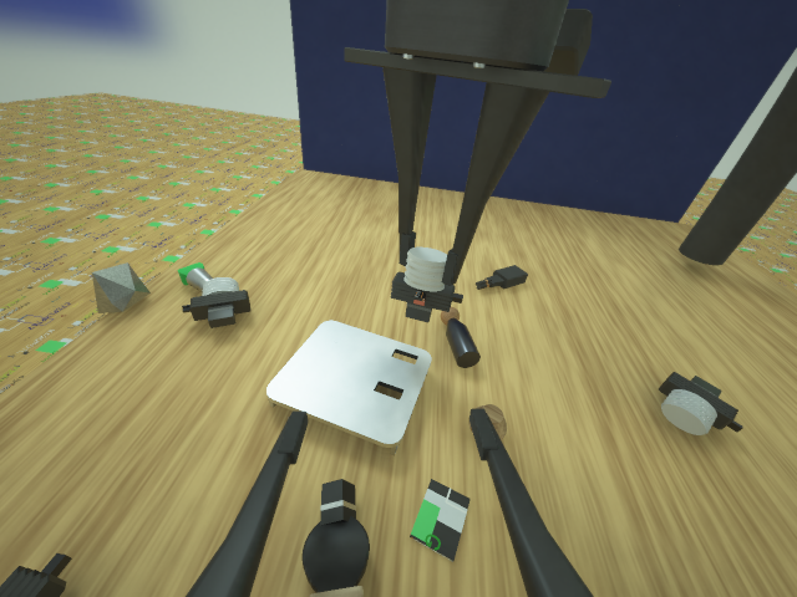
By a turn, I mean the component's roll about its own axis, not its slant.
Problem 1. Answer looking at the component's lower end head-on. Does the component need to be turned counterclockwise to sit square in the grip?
yes
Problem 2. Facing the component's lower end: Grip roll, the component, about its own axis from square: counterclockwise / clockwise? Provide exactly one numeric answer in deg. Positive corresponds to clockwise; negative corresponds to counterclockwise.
20
